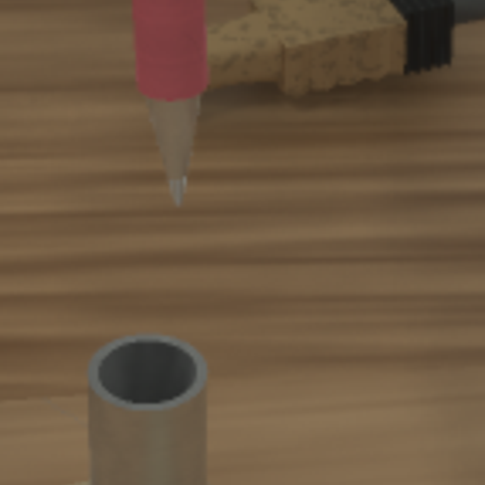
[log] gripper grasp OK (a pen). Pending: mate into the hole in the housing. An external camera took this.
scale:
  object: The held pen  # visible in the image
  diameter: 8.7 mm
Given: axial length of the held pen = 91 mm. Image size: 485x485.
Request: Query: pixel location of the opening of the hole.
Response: [147, 371]

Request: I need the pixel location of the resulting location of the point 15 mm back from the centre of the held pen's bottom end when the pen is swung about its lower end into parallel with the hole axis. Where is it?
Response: [178, 104]

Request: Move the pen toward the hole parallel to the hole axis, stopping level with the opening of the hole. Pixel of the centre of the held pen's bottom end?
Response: [178, 388]

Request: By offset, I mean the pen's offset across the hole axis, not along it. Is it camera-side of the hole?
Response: Yes.

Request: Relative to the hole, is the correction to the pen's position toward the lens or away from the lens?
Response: Away from the lens

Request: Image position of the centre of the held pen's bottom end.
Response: [178, 204]

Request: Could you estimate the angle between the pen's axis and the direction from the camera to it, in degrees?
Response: 58.0 degrees

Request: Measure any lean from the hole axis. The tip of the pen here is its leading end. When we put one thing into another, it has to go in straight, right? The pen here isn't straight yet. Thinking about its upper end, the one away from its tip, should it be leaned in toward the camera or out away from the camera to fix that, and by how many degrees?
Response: In toward the camera, 4.4 degrees.

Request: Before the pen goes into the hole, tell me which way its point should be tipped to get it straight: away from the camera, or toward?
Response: Away

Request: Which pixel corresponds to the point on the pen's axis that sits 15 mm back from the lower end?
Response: [173, 99]

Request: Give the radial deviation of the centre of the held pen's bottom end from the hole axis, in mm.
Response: 5.3 mm
